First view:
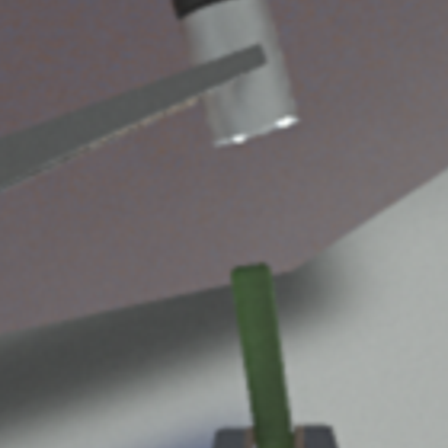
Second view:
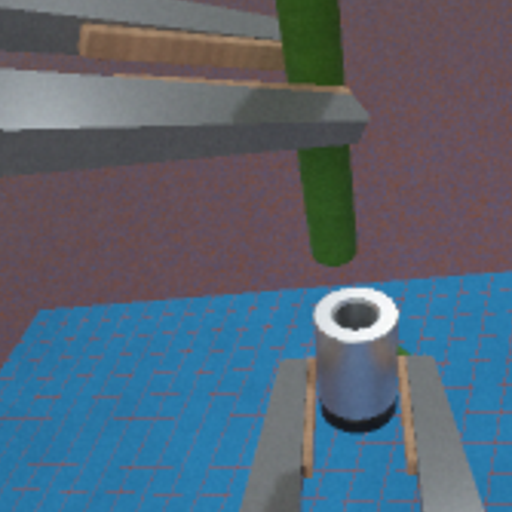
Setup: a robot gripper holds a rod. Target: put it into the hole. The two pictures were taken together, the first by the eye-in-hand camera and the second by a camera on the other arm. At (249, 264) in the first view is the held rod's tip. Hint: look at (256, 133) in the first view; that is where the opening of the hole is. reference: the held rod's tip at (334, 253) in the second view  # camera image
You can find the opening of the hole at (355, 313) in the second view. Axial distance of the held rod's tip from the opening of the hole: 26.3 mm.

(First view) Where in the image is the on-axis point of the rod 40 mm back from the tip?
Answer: (274, 441)
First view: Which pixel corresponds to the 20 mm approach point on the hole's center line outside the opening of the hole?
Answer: (281, 222)
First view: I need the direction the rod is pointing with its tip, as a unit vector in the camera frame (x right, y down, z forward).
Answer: [-0.14, -0.98, -0.16]
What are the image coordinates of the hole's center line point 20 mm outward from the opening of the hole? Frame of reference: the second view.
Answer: (353, 241)
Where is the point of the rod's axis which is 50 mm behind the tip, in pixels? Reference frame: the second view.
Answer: (308, 15)
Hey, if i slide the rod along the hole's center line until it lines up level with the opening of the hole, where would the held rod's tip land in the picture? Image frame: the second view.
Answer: (339, 351)
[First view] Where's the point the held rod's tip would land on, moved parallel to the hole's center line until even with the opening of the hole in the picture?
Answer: (213, 143)
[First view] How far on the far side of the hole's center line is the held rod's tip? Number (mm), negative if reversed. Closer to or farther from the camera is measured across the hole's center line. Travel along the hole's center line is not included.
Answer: -9.4
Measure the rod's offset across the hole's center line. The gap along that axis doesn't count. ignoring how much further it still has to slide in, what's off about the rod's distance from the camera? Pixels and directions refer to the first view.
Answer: it's too close
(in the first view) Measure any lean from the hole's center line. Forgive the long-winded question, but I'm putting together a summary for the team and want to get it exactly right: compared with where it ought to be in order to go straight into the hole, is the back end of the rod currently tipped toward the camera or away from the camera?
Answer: Toward
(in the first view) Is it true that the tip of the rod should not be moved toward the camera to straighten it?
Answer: No
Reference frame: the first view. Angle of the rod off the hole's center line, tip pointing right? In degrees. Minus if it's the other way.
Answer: 8
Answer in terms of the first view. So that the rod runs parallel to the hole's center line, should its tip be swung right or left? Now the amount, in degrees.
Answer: left, 8 deg
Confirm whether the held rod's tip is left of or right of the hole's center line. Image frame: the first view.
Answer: left
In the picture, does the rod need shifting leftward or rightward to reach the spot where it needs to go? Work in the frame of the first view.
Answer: It needs shifting rightward.
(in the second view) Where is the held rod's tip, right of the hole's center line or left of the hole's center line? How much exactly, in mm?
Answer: left, 4.0 mm
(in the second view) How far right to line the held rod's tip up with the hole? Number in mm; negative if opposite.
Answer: 4.0
